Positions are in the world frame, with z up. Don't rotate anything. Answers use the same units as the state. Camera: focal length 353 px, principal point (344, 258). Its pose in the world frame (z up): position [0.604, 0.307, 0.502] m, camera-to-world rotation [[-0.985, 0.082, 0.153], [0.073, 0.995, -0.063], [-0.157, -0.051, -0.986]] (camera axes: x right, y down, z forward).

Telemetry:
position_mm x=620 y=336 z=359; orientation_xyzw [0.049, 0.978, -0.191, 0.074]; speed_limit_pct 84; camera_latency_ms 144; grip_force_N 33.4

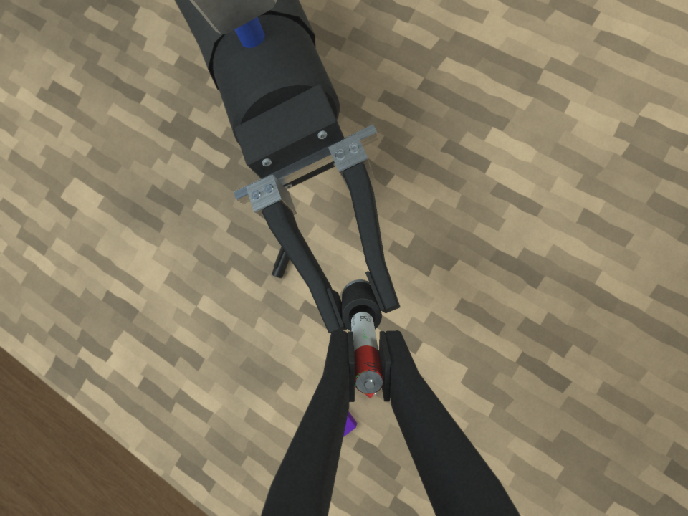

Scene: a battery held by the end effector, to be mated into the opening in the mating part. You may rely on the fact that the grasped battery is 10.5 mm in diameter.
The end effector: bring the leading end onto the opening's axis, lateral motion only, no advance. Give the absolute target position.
x=620 y=336 z=359

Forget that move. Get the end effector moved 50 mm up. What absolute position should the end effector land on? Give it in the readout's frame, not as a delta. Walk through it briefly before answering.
Now at x=620 y=336 z=359
Move by x=0 y=0 z=50
x: 620 + 0 = 620
y: 336 + 0 = 336
z: 359 + 50 = 409
=> x=620 y=336 z=409

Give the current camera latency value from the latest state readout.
144 ms
